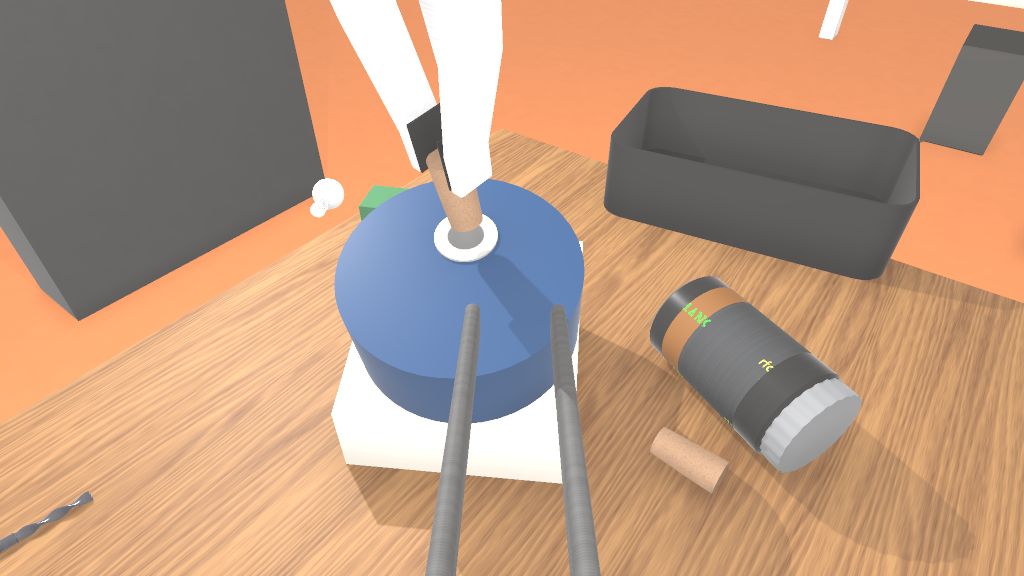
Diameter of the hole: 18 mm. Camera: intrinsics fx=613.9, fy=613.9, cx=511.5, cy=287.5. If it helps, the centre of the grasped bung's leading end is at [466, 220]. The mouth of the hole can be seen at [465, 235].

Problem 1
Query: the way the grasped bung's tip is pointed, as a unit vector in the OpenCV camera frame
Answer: [0.18, 0.68, 0.72]

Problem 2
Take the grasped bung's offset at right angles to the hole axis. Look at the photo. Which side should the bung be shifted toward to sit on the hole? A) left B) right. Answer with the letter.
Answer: A

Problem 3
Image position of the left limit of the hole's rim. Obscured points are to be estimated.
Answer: [447, 237]

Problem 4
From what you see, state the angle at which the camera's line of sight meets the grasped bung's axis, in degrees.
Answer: 52

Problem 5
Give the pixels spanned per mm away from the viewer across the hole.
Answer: 1.6

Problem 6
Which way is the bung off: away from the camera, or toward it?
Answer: toward

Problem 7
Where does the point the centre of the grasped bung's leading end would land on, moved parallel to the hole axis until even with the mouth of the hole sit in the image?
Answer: [468, 237]

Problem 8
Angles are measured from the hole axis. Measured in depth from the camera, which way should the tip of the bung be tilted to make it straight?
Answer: Away from the camera

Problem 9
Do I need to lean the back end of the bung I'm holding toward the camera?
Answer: Yes.

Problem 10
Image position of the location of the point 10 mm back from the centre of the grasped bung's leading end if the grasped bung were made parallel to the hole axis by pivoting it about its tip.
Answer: [464, 206]
